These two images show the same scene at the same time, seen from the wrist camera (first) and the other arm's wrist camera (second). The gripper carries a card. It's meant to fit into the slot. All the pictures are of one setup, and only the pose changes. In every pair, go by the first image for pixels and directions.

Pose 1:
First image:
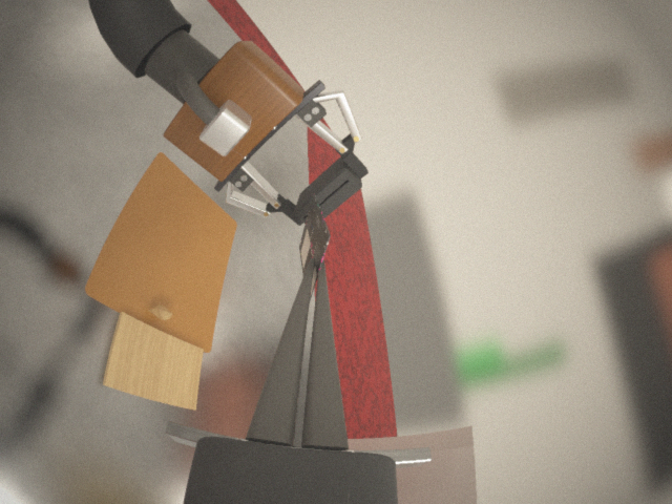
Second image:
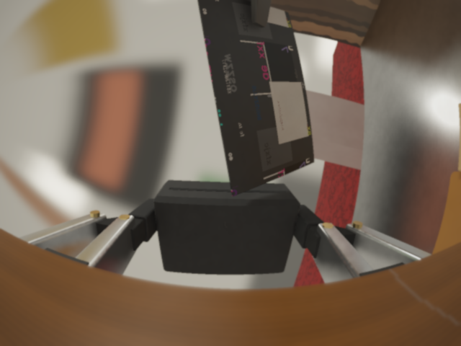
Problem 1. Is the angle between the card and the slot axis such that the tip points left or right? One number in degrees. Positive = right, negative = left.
-10

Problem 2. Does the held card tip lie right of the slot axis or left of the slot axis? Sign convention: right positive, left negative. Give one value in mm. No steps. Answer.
-13.2

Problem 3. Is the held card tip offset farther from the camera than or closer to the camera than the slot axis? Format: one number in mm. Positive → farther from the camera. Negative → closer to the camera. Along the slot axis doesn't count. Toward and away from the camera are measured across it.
19.8

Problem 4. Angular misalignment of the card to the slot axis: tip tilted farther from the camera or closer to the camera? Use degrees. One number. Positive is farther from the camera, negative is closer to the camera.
8

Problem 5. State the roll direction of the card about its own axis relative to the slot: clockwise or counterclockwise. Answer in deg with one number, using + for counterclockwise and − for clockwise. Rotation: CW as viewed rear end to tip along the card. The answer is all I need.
29

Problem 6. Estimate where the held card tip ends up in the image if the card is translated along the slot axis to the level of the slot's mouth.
[307, 216]

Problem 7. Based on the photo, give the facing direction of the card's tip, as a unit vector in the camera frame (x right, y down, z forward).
[-0.17, -0.50, 0.85]

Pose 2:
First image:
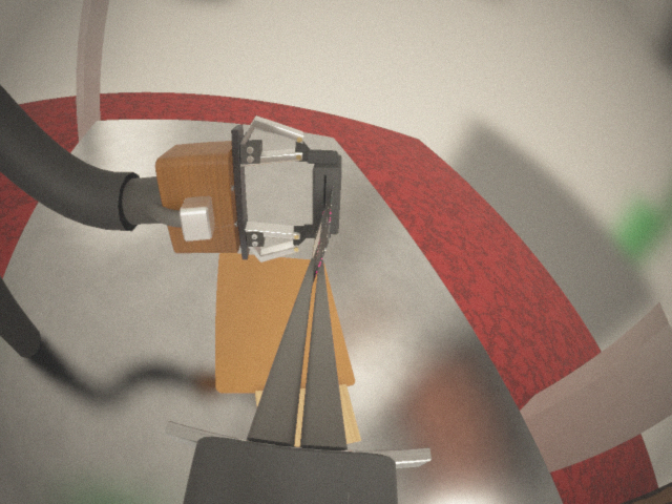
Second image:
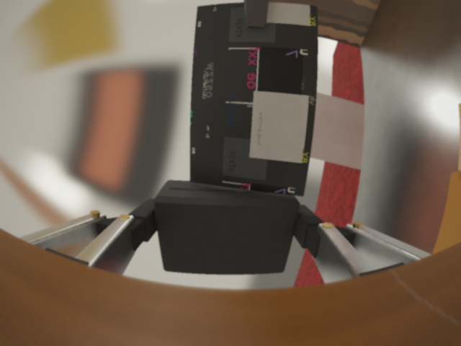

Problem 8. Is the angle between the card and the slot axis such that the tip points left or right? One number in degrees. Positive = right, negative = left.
0

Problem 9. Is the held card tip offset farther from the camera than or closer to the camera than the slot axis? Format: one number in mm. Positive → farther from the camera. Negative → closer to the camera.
7.2

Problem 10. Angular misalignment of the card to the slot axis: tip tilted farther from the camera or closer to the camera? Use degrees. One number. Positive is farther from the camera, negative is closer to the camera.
0

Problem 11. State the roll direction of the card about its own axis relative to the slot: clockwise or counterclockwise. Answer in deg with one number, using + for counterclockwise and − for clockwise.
-16

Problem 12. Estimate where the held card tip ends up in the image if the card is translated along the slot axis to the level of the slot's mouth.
[323, 211]

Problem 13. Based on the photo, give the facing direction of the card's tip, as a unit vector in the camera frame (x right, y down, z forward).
[0.03, -0.60, 0.80]

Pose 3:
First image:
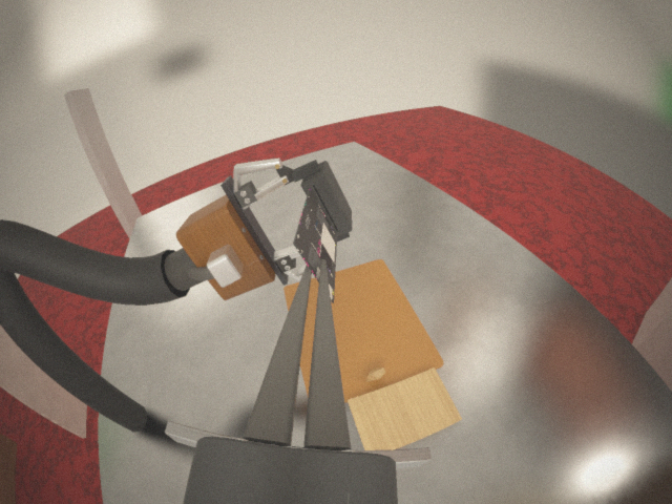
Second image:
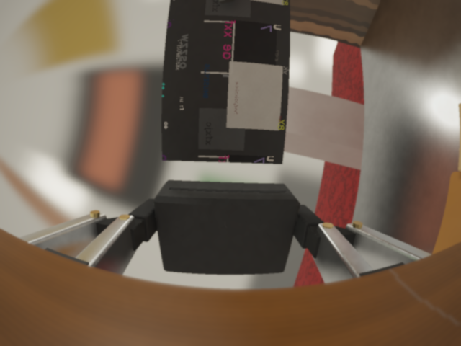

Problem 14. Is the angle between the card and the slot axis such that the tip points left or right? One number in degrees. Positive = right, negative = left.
0

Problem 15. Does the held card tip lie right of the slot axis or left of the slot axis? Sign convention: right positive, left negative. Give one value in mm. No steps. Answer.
-1.9

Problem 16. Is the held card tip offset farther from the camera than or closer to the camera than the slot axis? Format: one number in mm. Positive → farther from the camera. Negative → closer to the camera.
-2.9

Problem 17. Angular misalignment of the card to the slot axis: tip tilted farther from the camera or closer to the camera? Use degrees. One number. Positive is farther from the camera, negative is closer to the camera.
0

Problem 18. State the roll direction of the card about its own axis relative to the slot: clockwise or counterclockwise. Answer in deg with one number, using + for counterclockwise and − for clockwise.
0

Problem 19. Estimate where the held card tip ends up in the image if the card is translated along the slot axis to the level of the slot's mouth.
[324, 207]

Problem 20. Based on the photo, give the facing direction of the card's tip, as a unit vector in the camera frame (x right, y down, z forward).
[0.04, -0.59, 0.81]
